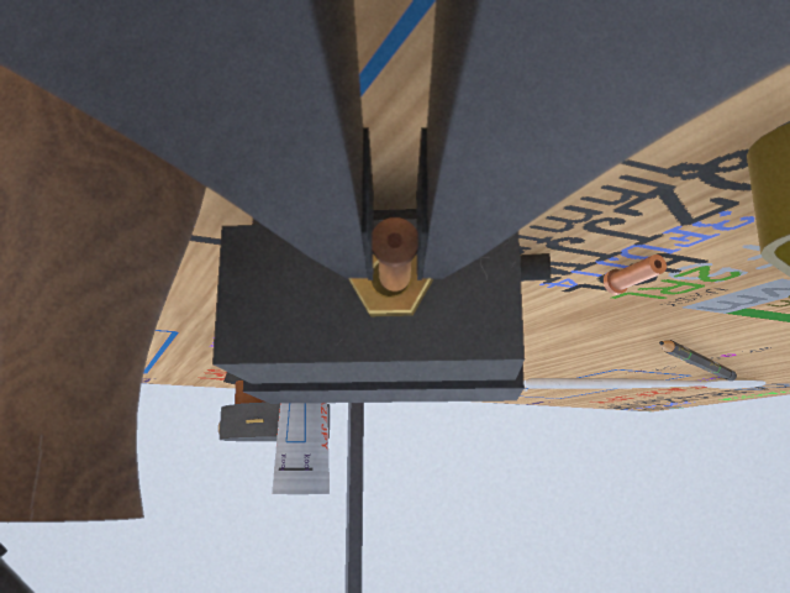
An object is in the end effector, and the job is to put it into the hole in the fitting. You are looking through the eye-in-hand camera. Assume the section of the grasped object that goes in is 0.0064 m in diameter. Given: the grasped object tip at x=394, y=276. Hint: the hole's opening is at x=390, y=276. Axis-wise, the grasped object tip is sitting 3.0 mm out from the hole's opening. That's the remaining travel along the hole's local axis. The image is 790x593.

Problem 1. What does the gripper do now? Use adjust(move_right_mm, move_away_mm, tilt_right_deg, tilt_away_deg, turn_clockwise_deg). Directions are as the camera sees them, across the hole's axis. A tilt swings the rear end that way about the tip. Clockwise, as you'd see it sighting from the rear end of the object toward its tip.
adjust(-1.0, 1.2, -5, 2, 0)
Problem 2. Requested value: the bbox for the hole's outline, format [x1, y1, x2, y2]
[370, 258, 409, 295]
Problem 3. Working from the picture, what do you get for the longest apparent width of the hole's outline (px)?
39 px
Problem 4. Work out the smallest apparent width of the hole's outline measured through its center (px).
37 px
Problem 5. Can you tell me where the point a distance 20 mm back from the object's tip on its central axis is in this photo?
x=394, y=244
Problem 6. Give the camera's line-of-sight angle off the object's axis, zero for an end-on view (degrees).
17 degrees
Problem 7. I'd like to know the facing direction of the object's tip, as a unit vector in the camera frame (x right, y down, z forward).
[0.00, 0.26, 0.97]
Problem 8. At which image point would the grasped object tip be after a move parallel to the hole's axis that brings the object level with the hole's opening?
x=396, y=280
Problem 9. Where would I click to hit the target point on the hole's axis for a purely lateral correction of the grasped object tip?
x=388, y=272
